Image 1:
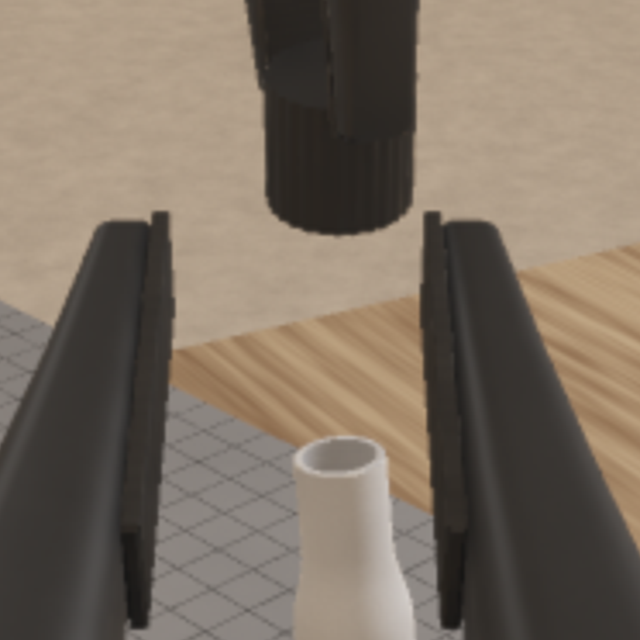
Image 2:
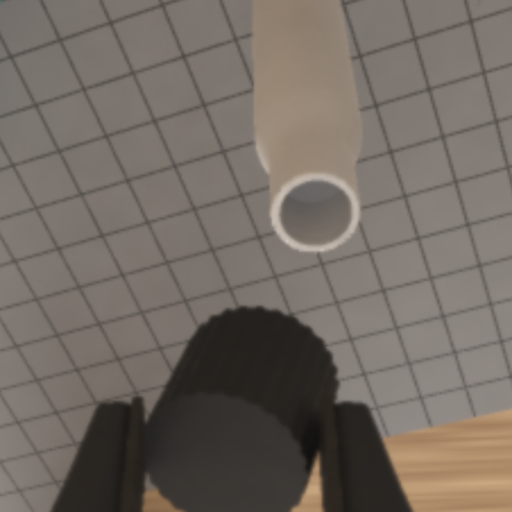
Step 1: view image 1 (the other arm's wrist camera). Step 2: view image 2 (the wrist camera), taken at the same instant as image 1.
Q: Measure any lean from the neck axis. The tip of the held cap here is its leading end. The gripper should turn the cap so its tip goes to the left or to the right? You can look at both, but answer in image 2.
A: So the tip goes to the left.
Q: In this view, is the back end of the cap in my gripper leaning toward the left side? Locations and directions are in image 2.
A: Yes
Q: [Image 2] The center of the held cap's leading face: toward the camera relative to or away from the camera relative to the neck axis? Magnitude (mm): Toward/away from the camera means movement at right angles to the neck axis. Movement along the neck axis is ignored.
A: Toward, 0.9 mm
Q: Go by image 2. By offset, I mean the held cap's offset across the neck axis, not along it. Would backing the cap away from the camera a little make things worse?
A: No
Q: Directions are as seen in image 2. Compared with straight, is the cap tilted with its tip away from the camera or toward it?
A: It's tilted with its tip away from the camera.
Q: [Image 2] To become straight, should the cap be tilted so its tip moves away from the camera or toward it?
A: It should be tilted so its tip moves toward the camera.
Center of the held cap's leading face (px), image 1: (339, 196)
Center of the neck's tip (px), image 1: (339, 455)
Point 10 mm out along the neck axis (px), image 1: (334, 393)
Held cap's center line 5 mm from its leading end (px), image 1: (339, 164)
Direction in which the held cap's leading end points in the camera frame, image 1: [0.00, 0.82, 0.57]
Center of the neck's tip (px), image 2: (315, 213)
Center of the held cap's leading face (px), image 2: (261, 374)
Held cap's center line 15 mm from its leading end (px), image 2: (231, 444)
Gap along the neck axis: 42.4 mm
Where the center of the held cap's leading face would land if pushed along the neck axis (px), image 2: (258, 212)
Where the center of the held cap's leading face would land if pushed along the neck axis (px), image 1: (362, 478)
